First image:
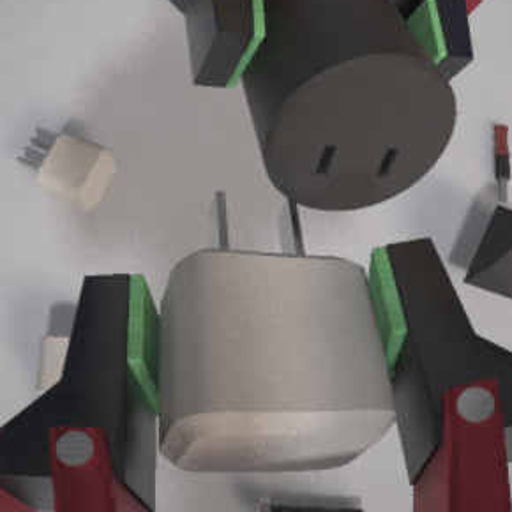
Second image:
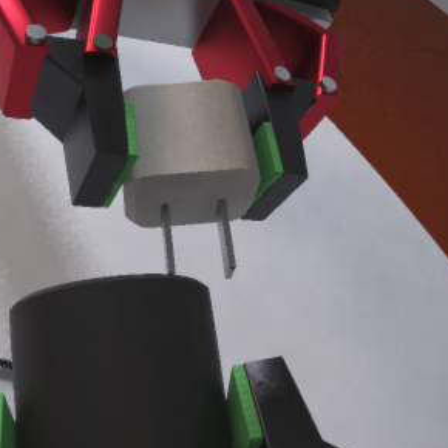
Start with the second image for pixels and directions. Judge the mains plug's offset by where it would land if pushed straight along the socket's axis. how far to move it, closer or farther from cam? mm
closer, 8.1 mm
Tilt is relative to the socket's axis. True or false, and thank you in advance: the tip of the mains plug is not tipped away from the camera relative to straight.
True
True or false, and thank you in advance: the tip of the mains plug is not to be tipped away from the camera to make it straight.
False
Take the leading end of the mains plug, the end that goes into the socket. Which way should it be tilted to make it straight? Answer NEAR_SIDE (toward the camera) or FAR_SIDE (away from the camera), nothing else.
FAR_SIDE
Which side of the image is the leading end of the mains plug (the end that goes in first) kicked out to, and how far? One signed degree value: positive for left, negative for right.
3°
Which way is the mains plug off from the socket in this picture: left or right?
right
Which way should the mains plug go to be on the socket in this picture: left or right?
left
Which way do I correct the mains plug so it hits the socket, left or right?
left
